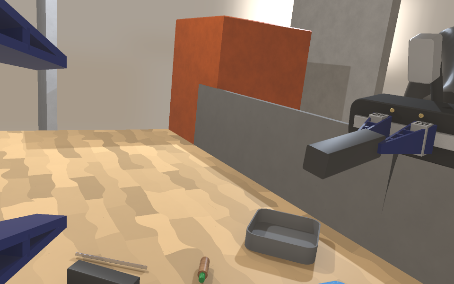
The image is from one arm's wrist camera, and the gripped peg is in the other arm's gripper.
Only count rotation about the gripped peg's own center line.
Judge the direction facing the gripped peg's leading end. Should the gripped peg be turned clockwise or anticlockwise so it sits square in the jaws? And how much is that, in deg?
7° anticlockwise
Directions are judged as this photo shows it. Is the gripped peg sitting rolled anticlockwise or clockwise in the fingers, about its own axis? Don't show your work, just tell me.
clockwise
